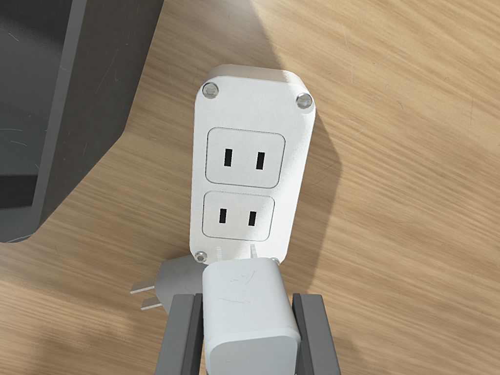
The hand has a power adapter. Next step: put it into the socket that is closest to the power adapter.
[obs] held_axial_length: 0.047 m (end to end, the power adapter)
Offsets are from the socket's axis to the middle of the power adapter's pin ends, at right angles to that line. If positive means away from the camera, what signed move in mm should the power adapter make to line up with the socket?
-1.4 mm
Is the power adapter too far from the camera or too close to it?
Too far from the camera, by 1.4 mm.
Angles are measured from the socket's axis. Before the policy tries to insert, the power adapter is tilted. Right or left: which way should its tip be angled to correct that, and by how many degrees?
Right, 8 degrees
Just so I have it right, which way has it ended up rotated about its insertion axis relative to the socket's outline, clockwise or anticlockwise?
Anticlockwise
